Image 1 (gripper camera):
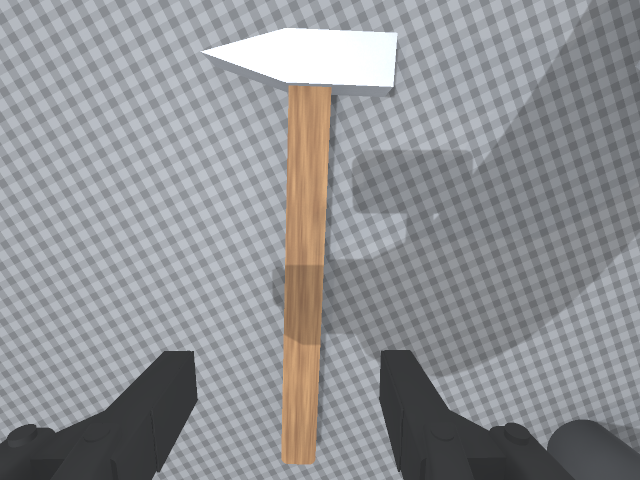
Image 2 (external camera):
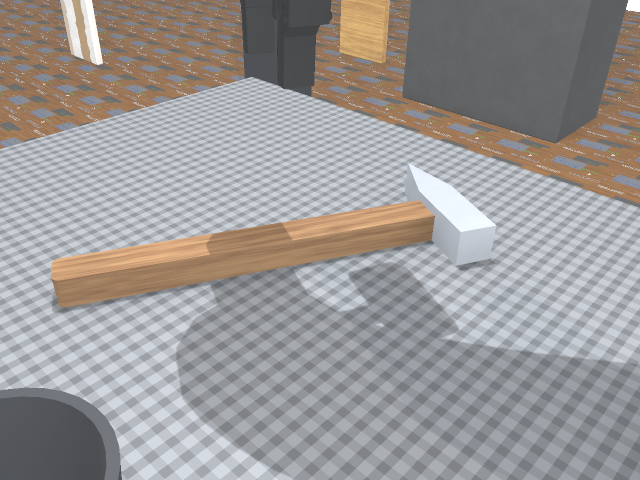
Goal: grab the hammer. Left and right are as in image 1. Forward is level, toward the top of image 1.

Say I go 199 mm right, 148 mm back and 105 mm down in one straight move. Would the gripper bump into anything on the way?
Yes
